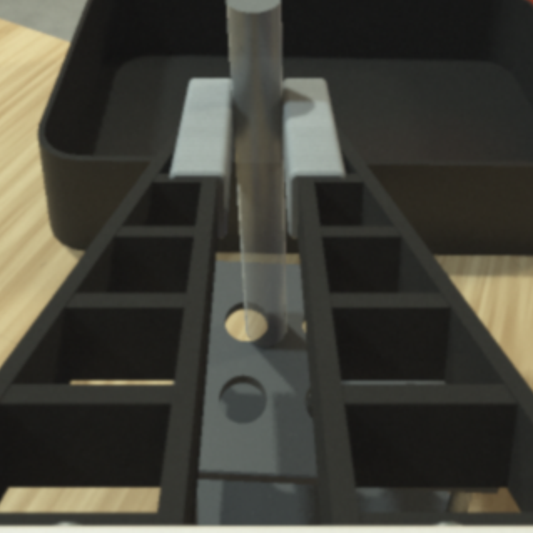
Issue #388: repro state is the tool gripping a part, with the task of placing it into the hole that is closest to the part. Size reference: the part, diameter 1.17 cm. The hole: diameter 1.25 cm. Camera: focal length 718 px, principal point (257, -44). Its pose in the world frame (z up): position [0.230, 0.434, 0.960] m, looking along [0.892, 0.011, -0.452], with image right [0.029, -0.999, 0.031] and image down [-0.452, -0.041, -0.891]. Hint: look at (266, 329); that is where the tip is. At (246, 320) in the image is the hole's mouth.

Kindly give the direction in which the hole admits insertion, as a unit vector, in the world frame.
[0.00, 0.00, -1.00]

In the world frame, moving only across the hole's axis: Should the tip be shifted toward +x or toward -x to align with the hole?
+x

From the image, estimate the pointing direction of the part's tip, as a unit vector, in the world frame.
[0.00, -0.06, -1.00]

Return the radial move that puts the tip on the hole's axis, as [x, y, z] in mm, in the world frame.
[2.6, 5.7, 0.0]

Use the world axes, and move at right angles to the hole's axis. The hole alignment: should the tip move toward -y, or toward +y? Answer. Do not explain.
+y

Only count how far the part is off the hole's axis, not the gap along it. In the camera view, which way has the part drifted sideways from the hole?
To the right

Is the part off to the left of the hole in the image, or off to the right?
It's off to the right.

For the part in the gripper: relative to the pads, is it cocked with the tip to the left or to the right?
Right

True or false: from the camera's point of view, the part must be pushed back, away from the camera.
True

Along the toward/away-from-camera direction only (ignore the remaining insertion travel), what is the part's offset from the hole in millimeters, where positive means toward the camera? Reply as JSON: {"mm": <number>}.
{"mm": 2.6}
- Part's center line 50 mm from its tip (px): (261, 198)
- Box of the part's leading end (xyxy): [247, 312, 284, 346]
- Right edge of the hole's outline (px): (268, 322)
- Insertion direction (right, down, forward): [-0.03, 0.89, 0.45]
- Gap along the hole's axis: 0.5 mm
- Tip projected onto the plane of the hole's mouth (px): (266, 330)
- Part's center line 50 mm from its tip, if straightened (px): (273, 199)
